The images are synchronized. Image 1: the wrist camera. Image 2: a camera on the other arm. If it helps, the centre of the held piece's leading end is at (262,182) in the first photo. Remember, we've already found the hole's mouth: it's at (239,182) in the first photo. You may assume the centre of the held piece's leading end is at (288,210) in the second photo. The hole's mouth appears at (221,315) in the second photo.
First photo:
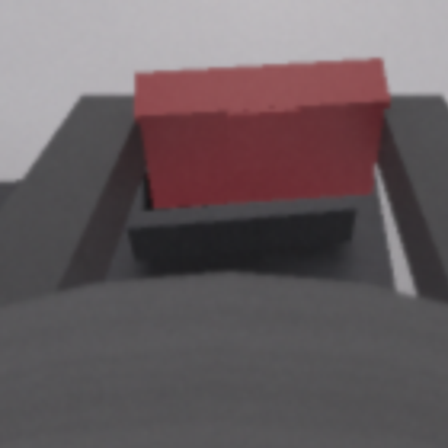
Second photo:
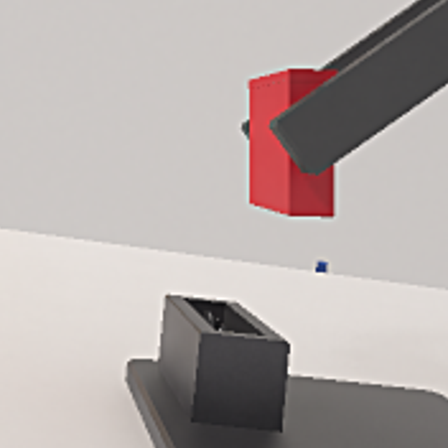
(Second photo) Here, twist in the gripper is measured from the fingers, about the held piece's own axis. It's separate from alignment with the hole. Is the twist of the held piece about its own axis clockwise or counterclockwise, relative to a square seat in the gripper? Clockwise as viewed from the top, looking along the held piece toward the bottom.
Counterclockwise
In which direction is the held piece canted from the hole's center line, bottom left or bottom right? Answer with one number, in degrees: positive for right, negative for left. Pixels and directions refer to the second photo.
6
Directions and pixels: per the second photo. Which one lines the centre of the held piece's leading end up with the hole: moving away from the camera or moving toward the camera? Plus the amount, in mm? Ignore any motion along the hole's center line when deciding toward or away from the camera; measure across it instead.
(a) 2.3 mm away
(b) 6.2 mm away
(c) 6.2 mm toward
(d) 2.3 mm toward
c
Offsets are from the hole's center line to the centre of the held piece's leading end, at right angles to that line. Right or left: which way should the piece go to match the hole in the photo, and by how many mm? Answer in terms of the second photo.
Left, 11.1 mm
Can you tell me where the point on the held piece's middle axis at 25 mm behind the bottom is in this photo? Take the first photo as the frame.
(261,96)
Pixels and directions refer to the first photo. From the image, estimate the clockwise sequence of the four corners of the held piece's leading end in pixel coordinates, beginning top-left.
(154,170), (365,156), (372,195), (154,209)
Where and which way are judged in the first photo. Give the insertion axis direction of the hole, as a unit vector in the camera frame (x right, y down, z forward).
[-0.01, 0.56, 0.83]
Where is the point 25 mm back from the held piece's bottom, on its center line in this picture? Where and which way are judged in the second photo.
(288,87)
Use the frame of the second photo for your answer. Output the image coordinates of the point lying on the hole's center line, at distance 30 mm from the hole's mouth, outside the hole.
(236,166)
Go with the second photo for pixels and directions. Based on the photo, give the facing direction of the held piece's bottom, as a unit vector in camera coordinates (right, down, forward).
[-0.01, 1.00, -0.05]
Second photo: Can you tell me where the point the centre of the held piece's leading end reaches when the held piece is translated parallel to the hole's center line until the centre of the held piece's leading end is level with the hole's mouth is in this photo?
(277,319)
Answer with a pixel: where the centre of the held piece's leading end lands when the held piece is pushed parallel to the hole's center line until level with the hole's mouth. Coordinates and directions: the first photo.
(262,235)
